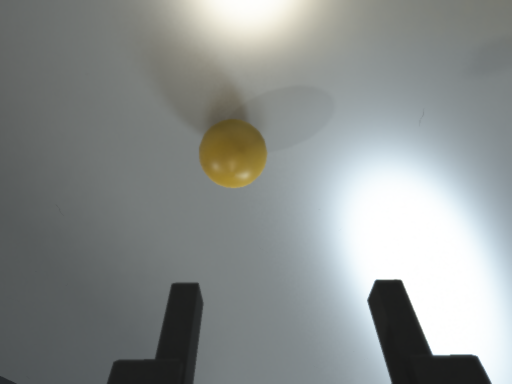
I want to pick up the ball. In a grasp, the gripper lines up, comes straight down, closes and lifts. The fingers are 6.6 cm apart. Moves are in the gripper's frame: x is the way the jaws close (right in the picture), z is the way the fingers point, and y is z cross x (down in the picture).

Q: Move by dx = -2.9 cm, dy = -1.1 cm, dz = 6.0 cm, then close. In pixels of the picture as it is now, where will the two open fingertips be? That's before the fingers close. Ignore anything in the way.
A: (156, 177) and (285, 174)

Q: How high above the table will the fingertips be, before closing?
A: 4.1 cm

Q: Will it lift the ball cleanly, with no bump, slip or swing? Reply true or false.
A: false

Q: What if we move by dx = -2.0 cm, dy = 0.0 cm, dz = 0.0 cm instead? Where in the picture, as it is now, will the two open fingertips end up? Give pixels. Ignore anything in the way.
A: (149, 291) and (317, 288)

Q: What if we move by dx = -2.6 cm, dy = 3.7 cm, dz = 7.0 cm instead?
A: (182, 226) and (285, 224)

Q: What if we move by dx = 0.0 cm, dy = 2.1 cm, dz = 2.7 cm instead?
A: (213, 265) and (345, 263)

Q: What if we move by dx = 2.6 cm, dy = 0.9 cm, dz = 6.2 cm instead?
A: (264, 200) and (383, 198)

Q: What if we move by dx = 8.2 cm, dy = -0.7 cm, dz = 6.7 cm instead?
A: (367, 170) and (491, 168)

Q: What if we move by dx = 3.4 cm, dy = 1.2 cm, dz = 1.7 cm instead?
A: (283, 271) and (428, 268)

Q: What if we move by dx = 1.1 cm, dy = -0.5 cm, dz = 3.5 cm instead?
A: (233, 217) and (375, 214)
